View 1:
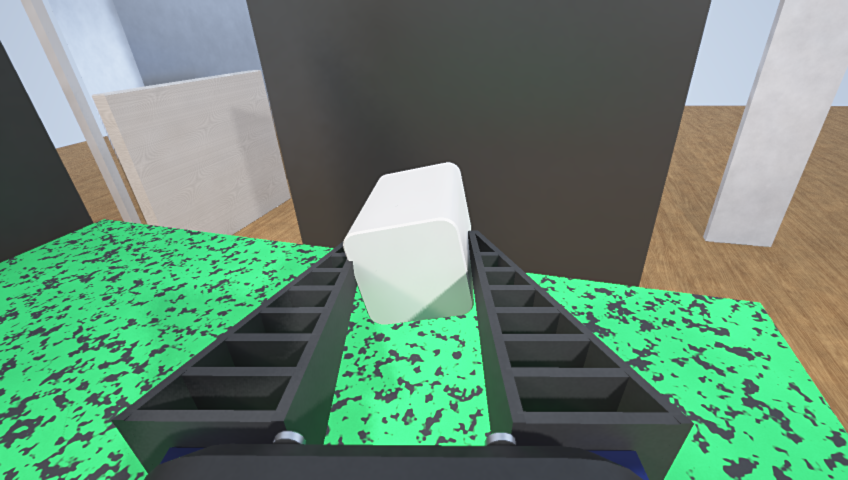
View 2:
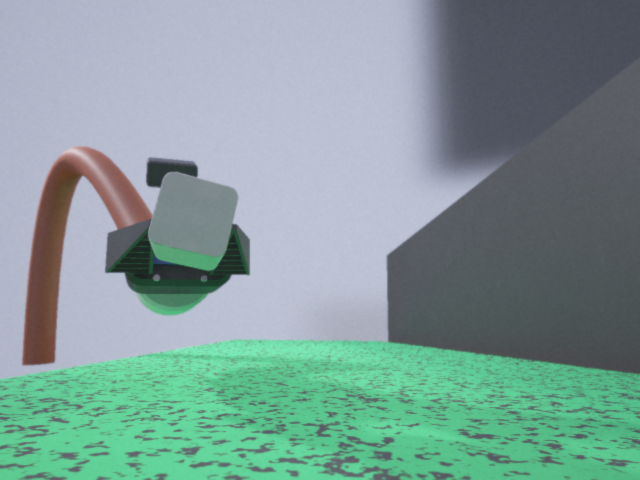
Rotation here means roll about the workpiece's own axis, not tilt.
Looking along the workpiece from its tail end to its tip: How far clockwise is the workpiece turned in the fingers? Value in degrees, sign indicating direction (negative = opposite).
-12
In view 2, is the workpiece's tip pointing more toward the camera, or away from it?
Toward
